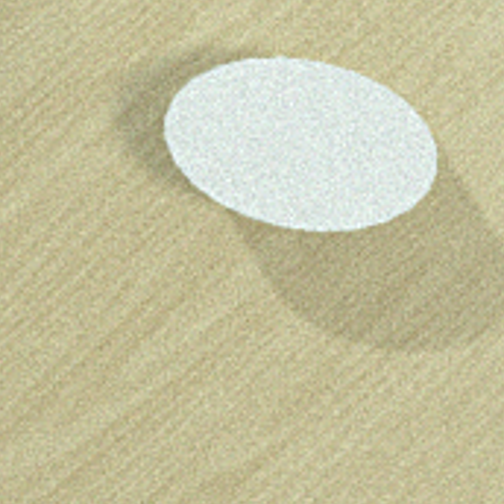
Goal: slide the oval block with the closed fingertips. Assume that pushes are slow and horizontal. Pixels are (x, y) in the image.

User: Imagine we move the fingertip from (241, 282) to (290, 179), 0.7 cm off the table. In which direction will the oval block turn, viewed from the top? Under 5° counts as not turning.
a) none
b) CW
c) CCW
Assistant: a
